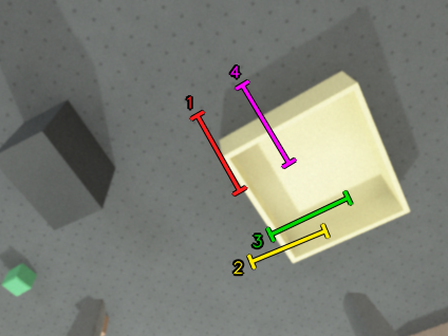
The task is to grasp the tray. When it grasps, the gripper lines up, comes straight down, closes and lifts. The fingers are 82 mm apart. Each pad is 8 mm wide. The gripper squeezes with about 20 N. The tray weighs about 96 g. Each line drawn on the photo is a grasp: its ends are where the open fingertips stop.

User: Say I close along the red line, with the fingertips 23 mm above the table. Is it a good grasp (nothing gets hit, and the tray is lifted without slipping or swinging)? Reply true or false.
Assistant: false
